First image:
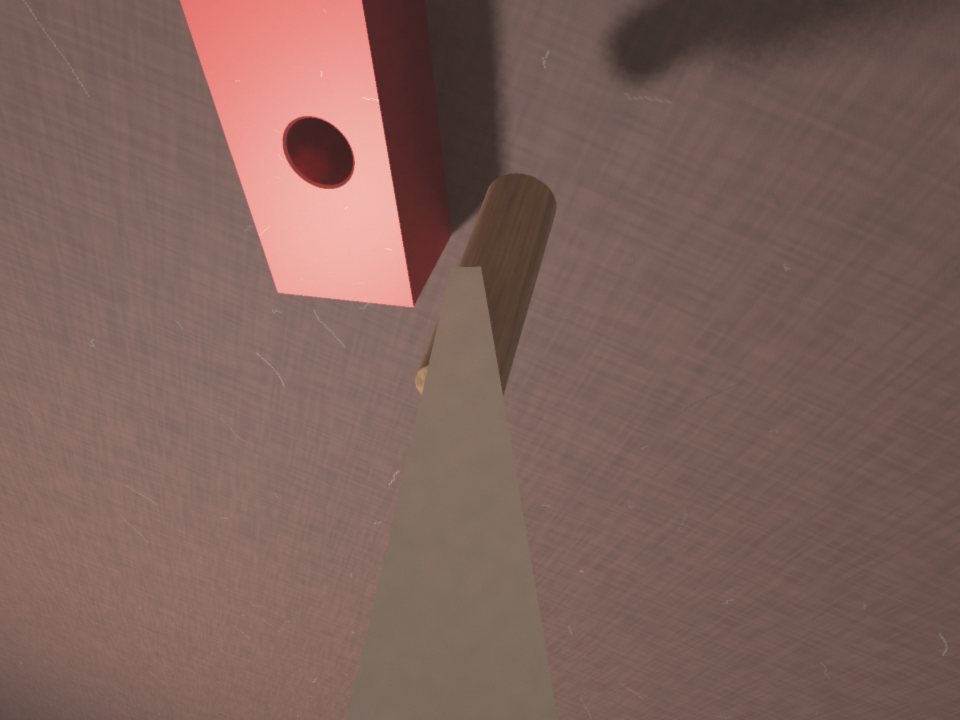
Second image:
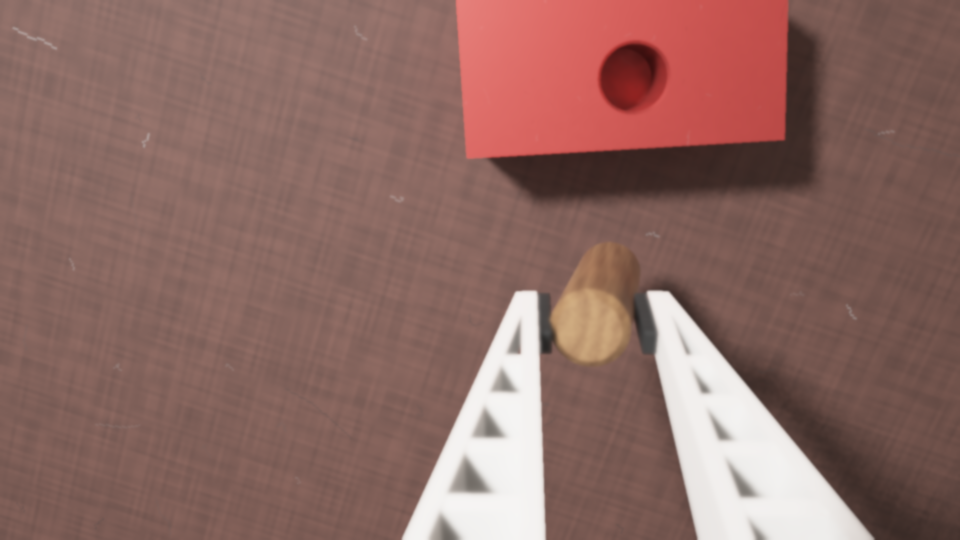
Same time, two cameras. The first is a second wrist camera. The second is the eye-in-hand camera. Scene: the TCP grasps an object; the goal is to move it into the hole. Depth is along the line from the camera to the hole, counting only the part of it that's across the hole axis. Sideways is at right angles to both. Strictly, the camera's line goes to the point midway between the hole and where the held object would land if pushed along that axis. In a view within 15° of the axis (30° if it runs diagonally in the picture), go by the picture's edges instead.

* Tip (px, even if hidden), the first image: (522, 198)
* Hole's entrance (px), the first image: (318, 153)
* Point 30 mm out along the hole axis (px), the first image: (244, 231)
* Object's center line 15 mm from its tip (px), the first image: (504, 251)
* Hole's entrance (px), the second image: (634, 77)
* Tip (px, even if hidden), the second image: (609, 270)
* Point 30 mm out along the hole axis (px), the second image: (657, 74)
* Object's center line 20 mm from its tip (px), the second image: (602, 291)
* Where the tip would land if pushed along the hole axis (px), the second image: (609, 269)
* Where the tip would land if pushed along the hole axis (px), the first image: (523, 195)

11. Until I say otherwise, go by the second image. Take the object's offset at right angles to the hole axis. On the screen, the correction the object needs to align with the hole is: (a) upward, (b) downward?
(a) upward

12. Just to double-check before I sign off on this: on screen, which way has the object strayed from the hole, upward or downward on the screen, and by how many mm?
Downward, 42.9 mm

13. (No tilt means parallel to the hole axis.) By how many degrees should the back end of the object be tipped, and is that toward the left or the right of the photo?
10°, toward the right.

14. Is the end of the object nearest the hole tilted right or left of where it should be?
right

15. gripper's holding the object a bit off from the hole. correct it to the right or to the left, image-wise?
to the right

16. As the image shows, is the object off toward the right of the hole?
No

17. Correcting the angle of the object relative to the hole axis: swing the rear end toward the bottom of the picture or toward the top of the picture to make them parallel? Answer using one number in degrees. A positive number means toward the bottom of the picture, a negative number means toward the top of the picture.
0

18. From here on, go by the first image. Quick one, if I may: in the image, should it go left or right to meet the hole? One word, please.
left

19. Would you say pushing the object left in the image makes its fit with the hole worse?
No

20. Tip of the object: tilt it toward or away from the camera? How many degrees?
Away, 9°
